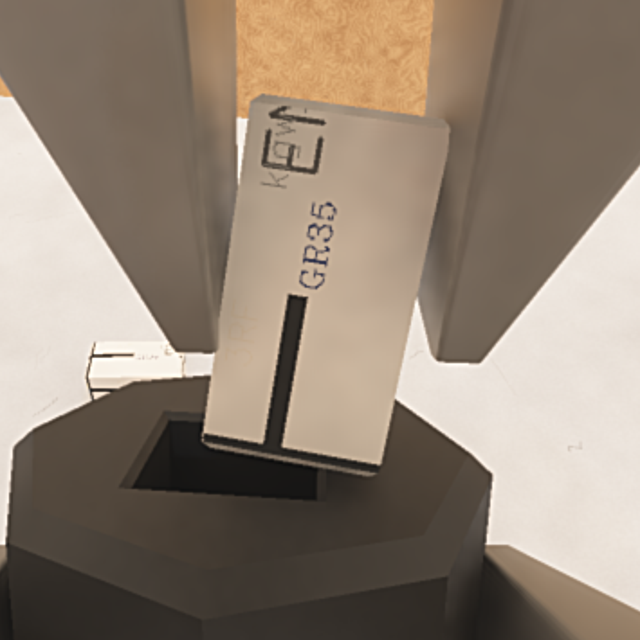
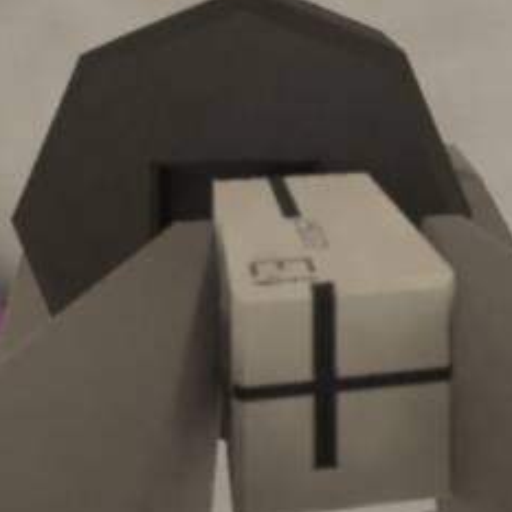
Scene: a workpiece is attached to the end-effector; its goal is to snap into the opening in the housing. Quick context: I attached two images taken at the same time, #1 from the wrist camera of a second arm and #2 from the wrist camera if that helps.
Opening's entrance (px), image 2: (236, 247)
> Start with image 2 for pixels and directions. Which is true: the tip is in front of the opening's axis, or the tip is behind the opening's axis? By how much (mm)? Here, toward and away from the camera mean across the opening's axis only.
In front, 1.1 mm
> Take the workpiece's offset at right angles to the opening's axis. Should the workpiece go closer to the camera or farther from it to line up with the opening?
Farther
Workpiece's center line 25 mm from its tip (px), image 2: (337, 372)
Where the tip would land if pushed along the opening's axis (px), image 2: (290, 241)
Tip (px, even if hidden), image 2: (289, 249)
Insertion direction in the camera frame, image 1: [0.00, 0.97, 0.24]
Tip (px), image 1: (291, 430)
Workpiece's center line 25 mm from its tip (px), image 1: (339, 155)
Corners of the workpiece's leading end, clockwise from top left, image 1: (229, 393), (358, 415), (367, 476), (210, 447)
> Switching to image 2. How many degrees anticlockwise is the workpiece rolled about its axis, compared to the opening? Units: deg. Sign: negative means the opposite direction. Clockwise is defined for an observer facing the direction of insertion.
+1
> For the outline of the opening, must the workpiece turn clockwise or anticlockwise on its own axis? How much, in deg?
Clockwise, 1 deg
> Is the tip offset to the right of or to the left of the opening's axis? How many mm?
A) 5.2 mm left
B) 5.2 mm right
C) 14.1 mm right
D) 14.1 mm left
B
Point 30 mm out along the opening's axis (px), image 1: (234, 116)
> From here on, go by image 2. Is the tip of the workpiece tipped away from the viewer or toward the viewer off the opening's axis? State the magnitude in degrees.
Away, 1 deg
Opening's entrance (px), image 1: (233, 449)
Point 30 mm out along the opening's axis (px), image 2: (202, 410)
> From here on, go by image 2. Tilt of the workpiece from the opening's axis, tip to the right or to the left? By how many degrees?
Left, 8 deg
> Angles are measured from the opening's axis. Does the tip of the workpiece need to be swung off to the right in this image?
Yes.
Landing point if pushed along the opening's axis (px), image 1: (290, 450)
